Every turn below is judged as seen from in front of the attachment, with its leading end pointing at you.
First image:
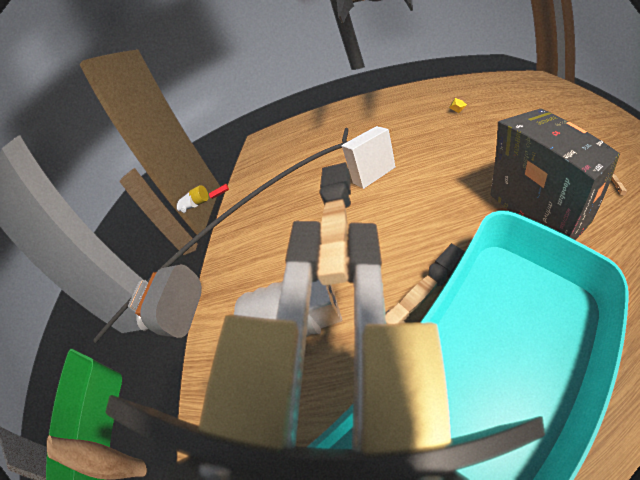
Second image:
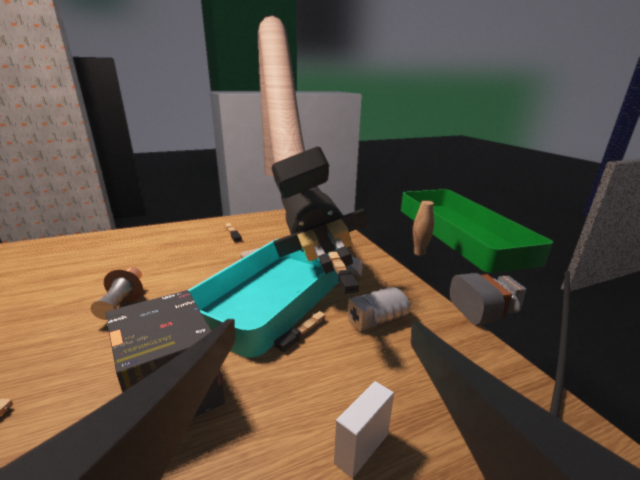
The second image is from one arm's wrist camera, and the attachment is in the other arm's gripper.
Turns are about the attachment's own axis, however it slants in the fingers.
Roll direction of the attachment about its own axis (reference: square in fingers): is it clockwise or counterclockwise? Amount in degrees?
17.4 deg clockwise
